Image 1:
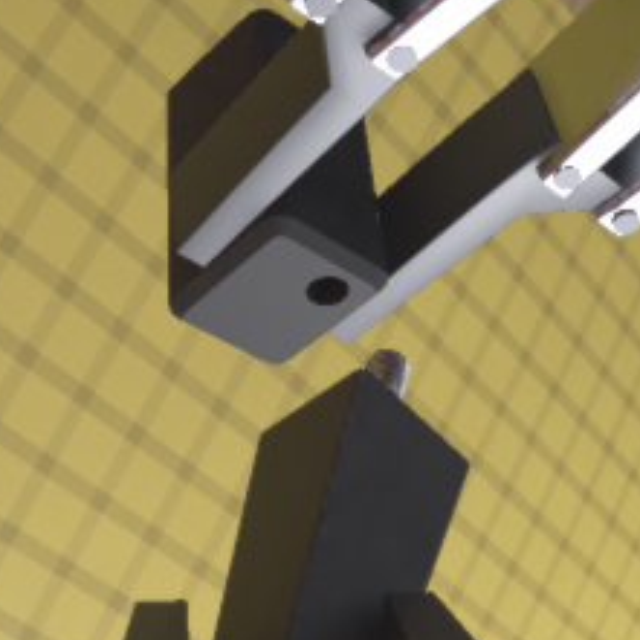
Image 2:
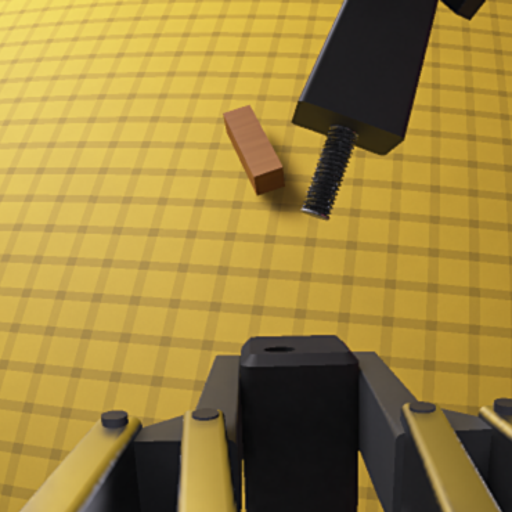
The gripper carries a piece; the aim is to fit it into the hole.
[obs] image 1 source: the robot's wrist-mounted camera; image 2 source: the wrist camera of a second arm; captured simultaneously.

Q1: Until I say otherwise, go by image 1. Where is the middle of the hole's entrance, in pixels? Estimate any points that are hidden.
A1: [327, 291]
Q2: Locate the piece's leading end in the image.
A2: [389, 364]
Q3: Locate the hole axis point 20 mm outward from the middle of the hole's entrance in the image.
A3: [338, 391]
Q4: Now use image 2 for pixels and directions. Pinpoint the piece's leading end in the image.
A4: [314, 215]
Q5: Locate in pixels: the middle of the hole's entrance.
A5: [279, 349]
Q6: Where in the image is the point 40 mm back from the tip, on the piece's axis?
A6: [379, 30]
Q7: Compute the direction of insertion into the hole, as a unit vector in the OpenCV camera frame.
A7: [0.01, 0.98, 0.19]
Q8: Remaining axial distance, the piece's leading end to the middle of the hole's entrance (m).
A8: 0.0284 m
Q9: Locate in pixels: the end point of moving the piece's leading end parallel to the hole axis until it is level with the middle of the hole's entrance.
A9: [316, 362]
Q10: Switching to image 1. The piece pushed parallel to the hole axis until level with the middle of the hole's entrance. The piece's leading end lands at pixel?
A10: [369, 216]
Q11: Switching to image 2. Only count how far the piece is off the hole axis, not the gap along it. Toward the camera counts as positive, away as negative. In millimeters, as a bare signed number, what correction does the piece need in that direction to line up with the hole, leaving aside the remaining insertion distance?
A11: -15.8
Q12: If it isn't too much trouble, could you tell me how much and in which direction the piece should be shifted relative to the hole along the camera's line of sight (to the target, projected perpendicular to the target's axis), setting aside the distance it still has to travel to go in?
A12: 15.8 mm away from the camera
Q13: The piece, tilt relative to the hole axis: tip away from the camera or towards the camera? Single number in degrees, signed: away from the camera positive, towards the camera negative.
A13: -5
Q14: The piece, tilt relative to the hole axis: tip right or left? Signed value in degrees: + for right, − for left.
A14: -20
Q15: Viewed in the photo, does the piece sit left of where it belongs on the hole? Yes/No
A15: No
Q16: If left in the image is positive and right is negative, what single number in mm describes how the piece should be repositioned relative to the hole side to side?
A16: +7.5 mm
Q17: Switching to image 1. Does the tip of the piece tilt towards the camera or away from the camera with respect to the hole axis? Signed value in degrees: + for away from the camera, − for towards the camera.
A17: +13
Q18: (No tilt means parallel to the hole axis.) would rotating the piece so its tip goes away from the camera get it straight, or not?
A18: no
